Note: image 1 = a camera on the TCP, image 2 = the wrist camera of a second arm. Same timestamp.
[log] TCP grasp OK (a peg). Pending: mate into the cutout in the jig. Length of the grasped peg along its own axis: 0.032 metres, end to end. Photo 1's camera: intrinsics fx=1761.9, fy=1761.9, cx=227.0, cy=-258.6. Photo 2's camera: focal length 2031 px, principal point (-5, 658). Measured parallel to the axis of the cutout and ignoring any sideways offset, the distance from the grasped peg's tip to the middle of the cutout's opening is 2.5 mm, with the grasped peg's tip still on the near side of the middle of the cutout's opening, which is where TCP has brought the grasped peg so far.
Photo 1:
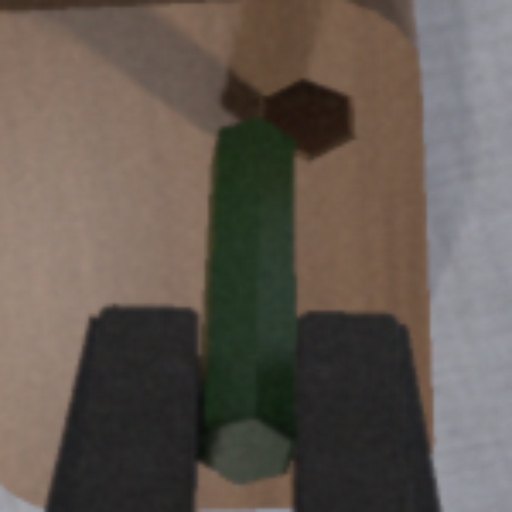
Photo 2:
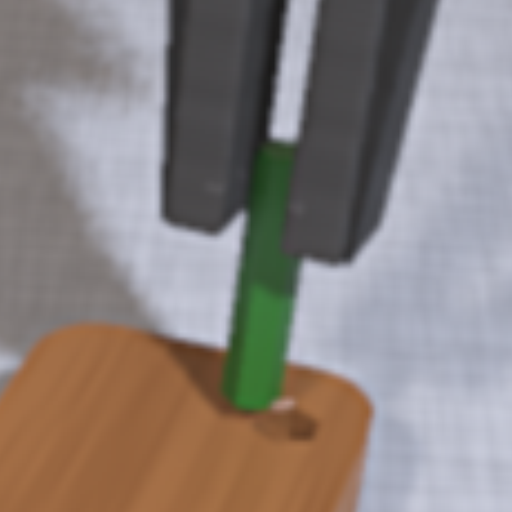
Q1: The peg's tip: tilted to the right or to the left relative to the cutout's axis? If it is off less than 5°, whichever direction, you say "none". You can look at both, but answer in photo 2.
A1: none
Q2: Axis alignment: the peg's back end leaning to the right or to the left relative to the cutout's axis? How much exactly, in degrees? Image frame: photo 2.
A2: 1° right
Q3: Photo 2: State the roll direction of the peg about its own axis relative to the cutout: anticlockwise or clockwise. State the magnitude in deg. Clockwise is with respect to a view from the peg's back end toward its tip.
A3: 15° clockwise
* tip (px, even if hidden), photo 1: (252, 148)
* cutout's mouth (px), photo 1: (305, 120)
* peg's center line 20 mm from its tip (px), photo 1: (248, 322)
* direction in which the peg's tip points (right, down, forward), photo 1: [0.03, -0.43, 0.90]
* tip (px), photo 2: (250, 399)
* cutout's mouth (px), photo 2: (285, 421)
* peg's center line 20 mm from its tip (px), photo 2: (272, 248)
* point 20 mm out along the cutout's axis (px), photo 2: (304, 279)
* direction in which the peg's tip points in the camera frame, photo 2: [-0.05, 0.80, 0.60]
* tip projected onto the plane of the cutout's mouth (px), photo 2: (247, 416)
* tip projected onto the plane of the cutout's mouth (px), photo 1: (252, 127)
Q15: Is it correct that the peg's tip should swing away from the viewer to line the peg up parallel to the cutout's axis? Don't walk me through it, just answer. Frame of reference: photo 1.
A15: no
